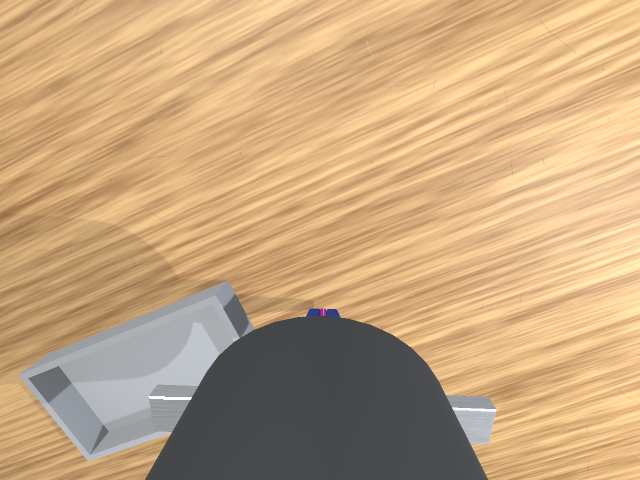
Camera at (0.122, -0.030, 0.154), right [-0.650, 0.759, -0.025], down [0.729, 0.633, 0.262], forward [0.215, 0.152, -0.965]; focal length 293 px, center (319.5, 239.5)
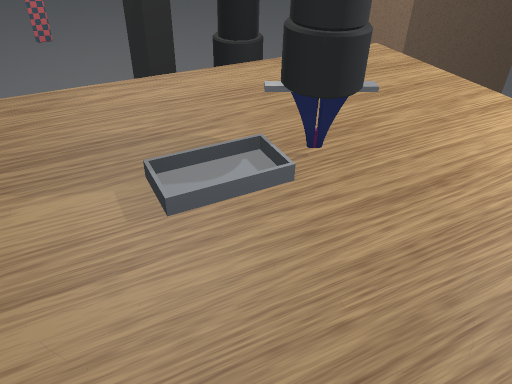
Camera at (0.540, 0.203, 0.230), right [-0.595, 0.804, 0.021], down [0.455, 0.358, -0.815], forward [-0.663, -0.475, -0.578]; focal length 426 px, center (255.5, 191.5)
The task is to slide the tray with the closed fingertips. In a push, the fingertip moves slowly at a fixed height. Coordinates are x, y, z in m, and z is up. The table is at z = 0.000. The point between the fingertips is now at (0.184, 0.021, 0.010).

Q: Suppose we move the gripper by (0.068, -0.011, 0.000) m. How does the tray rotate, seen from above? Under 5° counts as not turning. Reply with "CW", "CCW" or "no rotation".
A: CW

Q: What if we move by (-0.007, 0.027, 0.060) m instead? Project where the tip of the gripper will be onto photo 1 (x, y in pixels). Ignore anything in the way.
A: (389, 428)

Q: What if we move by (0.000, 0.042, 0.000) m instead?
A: (379, 356)
